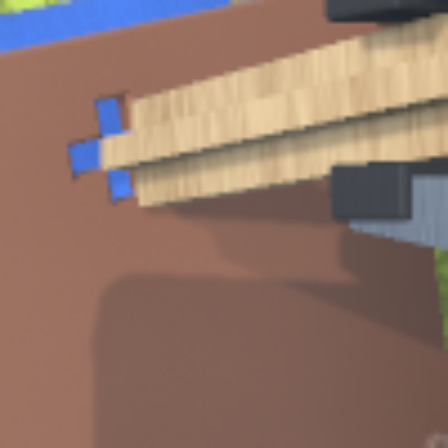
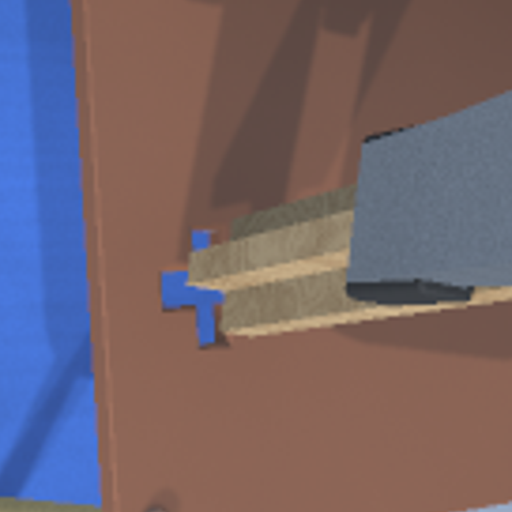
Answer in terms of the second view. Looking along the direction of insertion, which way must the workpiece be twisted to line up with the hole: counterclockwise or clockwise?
counterclockwise
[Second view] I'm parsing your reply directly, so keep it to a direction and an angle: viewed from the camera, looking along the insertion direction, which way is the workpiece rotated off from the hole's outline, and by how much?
clockwise 12.3°
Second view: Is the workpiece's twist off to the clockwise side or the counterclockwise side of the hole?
clockwise
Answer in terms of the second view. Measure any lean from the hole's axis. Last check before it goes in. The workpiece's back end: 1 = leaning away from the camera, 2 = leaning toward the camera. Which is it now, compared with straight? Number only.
2
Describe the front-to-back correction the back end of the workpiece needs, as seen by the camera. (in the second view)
Leaning away from the camera
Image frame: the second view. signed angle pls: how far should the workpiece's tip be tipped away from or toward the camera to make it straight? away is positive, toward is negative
-11.6°
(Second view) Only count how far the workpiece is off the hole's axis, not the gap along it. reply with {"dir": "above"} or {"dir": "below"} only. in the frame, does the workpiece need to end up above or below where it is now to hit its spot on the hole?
{"dir": "below"}
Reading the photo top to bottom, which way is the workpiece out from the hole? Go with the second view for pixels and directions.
Toward the top
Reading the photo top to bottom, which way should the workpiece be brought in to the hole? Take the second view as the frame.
Toward the bottom
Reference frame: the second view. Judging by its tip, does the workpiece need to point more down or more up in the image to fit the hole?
up
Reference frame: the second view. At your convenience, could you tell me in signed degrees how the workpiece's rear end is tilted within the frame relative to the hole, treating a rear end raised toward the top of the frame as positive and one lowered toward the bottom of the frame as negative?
+3.1°
